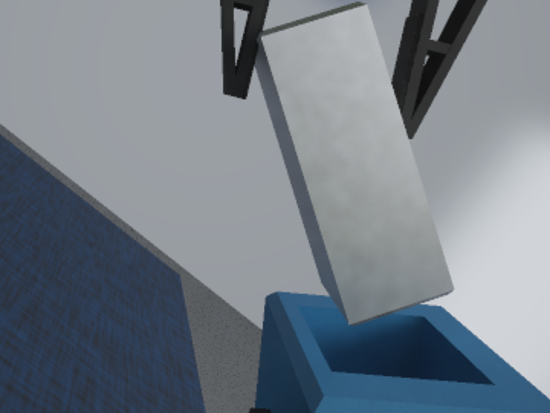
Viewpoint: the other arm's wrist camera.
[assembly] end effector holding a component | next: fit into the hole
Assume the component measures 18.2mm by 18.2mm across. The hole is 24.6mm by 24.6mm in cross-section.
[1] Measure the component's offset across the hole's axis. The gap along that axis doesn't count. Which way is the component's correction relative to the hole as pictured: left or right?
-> Right
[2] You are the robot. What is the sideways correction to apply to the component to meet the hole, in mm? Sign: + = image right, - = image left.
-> +0.8 mm
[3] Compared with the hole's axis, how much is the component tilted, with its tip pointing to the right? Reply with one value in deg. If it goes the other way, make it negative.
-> 21
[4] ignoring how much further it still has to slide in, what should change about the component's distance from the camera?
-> make it closer
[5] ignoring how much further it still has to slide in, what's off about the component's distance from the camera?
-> it's too far
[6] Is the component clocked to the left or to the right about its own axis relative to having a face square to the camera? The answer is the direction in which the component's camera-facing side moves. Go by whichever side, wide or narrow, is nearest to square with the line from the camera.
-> Right
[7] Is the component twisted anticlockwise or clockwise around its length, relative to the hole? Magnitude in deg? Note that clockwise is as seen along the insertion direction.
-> 0°
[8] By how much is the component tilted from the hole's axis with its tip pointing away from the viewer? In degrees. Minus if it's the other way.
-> 10
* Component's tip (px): (383, 290)
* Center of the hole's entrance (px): (383, 340)
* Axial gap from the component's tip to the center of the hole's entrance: 6.7 mm
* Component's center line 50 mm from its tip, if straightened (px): (408, 12)
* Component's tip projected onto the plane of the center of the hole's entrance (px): (380, 328)
